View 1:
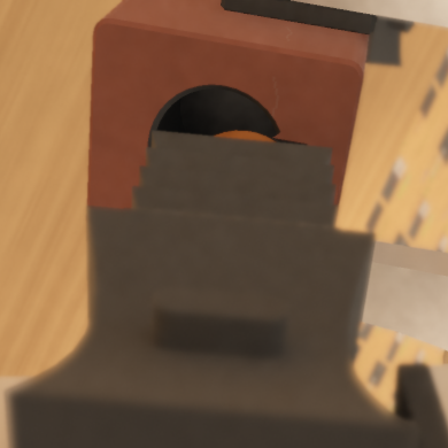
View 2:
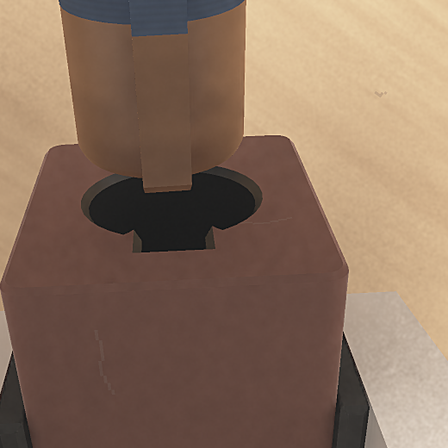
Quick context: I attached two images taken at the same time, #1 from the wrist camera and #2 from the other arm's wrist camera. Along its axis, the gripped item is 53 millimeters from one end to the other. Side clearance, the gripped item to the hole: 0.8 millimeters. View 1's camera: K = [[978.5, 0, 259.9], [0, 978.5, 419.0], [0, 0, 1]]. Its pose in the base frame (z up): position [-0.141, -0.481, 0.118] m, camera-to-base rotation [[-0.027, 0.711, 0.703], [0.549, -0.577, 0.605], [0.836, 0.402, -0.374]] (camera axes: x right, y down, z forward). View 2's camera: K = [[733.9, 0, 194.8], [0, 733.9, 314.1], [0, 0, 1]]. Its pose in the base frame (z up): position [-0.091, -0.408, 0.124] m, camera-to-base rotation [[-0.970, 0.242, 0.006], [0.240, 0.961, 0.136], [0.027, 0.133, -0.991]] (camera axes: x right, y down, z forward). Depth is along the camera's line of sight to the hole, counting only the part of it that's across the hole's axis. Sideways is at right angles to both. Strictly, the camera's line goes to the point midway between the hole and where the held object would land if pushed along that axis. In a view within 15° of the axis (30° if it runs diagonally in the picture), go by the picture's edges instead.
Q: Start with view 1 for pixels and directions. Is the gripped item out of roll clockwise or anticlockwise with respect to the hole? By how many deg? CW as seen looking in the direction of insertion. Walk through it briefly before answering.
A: Across its leading end, its midline runs from (175, 181) to (306, 193)
Matched to the hole, that would run from (175, 178) to (305, 196)
So it's rolled about 3° anticlockwise
So: anticlockwise, 3°

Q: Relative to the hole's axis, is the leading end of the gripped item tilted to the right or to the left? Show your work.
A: Leading end at (241, 187)
30 mm back along its center line: (222, 349)
If it were straight, that would be at (182, 344)
The difference has a component of 38.9 px to the right
At about 14.38 px/mm, that's 38.9 / 14.38 = 2.7 mm
Its back end leans asin(2.7 / 30) = 5° that way, so its leading end points to the left
So: left
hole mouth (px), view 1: (216, 155)
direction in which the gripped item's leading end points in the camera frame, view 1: [0.03, -0.57, 0.82]
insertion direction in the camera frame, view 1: [0.12, -0.56, 0.82]
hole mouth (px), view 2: (171, 196)
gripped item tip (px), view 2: (161, 140)
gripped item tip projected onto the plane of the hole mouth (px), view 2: (165, 216)
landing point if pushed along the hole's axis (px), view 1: (248, 166)
